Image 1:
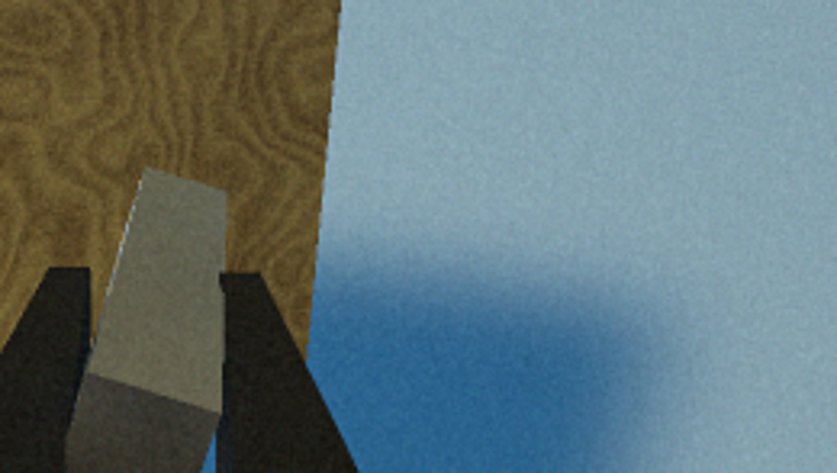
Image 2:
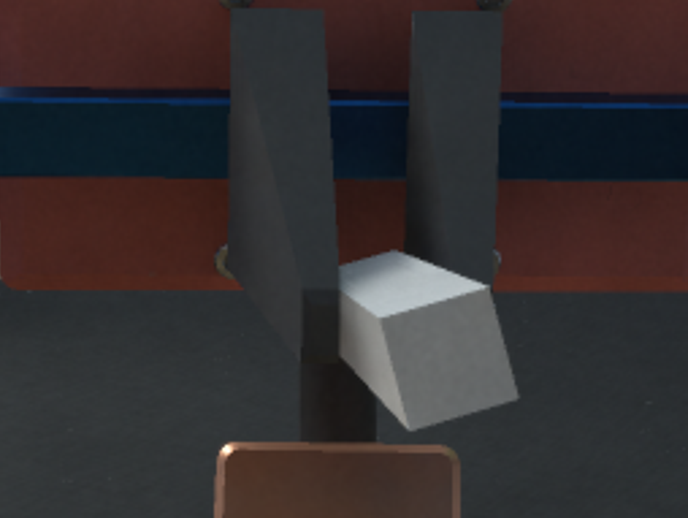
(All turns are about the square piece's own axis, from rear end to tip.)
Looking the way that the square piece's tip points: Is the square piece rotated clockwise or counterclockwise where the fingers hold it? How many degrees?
Clockwise, 16 deg

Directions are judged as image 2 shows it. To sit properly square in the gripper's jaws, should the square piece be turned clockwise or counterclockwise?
Clockwise

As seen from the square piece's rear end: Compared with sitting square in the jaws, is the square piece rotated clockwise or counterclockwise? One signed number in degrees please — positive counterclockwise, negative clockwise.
-16
